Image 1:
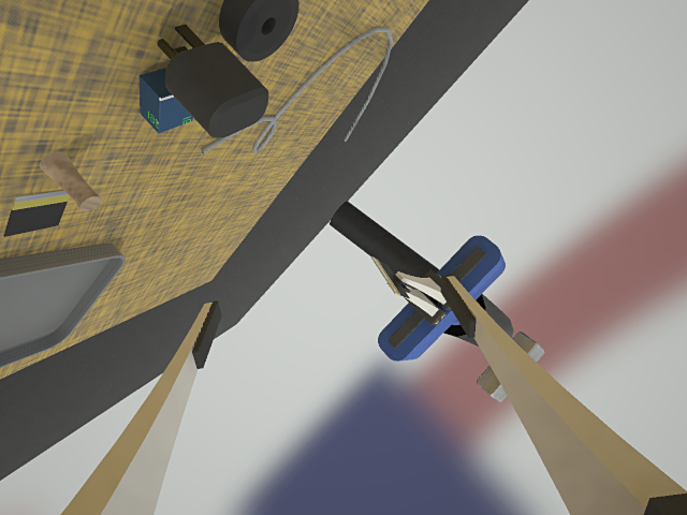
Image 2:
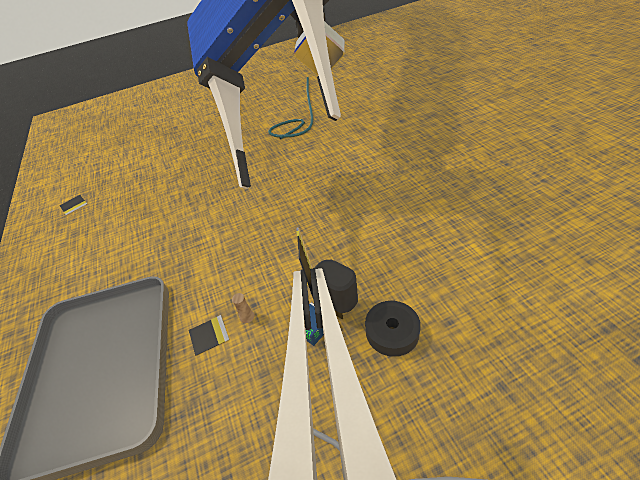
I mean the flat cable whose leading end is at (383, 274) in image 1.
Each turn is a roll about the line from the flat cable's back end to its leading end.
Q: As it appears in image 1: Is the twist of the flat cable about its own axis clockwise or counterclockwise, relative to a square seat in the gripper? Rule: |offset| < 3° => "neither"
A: clockwise
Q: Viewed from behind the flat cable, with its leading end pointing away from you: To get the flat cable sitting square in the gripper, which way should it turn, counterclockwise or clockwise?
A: clockwise
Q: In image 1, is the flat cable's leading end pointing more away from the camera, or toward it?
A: toward
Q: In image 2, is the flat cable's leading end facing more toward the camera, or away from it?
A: away
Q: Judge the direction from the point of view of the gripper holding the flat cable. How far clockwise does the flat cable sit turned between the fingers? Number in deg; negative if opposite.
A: -11
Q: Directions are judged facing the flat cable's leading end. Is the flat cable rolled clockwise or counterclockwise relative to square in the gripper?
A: clockwise
